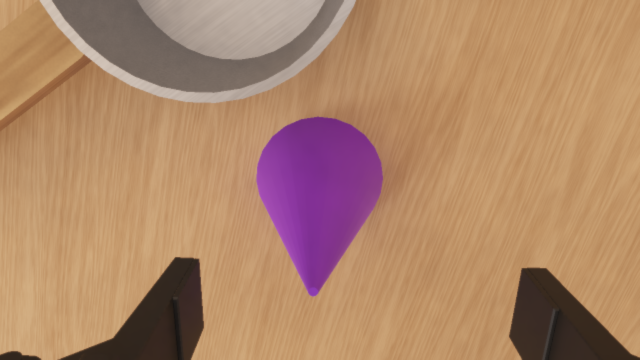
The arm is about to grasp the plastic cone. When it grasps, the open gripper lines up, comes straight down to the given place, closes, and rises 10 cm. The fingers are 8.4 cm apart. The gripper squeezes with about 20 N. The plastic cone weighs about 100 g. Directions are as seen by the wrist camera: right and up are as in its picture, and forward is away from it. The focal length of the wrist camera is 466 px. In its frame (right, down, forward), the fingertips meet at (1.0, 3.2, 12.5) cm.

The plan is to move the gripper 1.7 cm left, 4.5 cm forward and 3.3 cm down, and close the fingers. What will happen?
The fingers miss it, and close on air.

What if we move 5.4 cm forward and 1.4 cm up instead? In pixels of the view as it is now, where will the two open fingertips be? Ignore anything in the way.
(237, 223) and (455, 229)
